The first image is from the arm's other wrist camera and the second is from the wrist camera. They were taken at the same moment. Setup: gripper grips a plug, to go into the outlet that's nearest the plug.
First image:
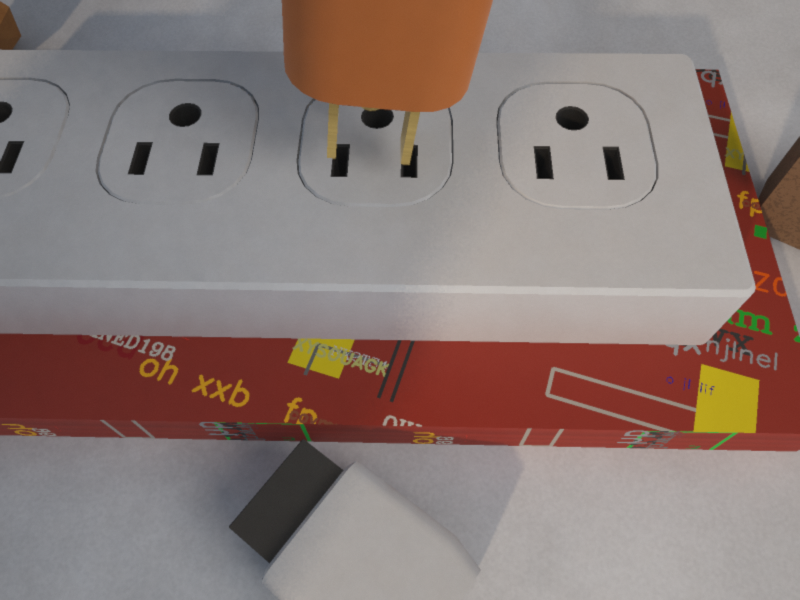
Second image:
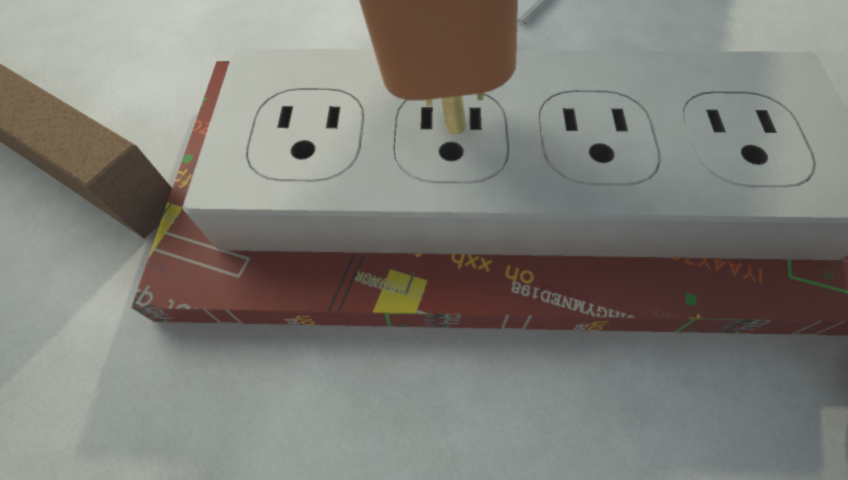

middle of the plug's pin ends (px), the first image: (369, 127)
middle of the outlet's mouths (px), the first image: (376, 139)
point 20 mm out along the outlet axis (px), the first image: (370, 52)
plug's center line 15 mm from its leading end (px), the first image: (377, 59)
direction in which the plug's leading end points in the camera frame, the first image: [-0.13, 0.48, 0.87]
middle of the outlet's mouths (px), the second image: (451, 133)
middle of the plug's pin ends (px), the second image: (455, 110)
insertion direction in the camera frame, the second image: [0.01, 0.48, 0.88]
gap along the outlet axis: 5.7 mm
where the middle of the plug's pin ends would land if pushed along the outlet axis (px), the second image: (454, 126)
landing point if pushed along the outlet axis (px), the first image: (371, 149)

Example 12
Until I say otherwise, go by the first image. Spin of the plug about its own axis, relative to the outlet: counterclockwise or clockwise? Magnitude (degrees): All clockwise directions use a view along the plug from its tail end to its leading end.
1° counterclockwise

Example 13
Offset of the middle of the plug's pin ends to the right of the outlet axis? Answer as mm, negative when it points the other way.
-1.1

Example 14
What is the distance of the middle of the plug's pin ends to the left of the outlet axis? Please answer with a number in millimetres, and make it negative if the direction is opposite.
1.1

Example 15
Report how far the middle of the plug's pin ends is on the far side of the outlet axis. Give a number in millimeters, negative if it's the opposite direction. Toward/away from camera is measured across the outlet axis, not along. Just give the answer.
-2.3

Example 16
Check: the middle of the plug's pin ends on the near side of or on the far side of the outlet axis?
near side
